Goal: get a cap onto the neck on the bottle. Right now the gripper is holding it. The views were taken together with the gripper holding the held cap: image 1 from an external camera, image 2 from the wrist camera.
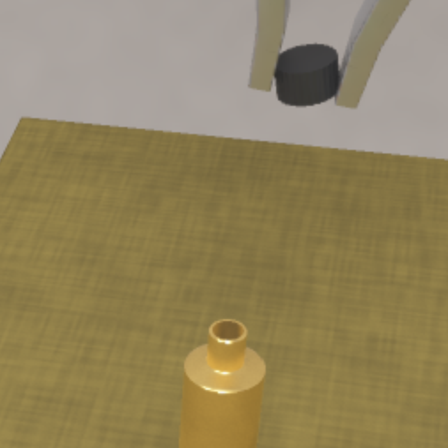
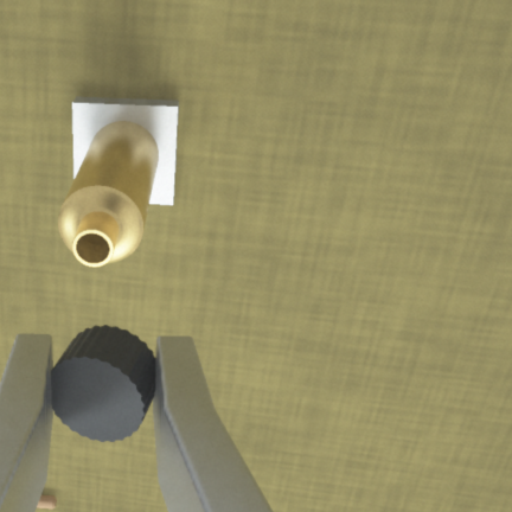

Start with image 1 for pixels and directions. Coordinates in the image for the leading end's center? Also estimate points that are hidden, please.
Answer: (308, 91)

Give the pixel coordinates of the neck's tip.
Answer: (228, 330)

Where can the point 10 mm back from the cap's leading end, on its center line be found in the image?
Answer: (305, 64)

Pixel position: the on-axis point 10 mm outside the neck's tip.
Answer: (230, 309)

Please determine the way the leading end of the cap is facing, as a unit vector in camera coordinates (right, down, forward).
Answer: [0.23, 0.74, 0.63]

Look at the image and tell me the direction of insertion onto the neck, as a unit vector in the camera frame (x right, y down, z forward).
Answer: [0.04, 0.72, 0.69]

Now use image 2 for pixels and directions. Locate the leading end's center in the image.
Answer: (113, 367)

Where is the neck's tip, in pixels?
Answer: (92, 248)

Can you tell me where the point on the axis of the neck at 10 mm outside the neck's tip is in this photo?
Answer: (88, 262)

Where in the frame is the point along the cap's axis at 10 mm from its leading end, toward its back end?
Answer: (97, 394)

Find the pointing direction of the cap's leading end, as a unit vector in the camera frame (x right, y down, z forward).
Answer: [0.34, -0.47, 0.82]

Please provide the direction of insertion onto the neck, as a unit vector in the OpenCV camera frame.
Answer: [0.15, -0.50, 0.85]

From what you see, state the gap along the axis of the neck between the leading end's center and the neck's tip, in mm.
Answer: 90.5 mm

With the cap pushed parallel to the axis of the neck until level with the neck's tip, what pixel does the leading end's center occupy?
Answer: (149, 198)

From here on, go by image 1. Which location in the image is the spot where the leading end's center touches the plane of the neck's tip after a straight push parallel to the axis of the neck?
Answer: (282, 304)

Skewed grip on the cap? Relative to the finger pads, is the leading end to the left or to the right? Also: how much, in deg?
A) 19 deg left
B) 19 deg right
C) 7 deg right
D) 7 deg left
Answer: B

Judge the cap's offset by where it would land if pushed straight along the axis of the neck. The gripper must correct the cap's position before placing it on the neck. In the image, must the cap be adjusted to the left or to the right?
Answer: To the left

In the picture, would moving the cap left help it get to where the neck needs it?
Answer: Yes

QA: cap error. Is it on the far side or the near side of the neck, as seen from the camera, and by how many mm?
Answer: Far side, 19.0 mm
